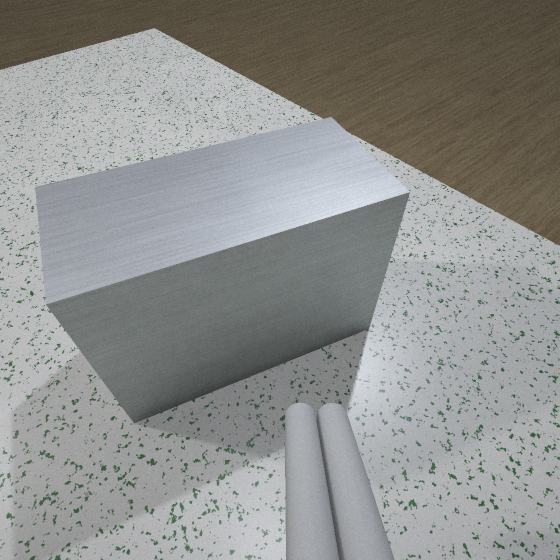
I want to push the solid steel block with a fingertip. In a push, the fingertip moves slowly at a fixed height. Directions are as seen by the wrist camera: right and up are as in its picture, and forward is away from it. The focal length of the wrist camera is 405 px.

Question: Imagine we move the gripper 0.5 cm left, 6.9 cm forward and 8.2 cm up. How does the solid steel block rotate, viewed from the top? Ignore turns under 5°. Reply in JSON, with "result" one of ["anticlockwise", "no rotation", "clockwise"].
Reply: {"result": "anticlockwise"}

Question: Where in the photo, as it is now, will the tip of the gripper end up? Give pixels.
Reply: [292, 193]

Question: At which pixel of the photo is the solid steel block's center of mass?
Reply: [232, 270]

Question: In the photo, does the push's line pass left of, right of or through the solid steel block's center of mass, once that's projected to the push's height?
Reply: Right of it

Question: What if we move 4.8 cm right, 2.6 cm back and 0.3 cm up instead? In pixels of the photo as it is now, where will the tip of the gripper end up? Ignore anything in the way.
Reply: [532, 449]

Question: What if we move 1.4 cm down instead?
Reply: [315, 468]
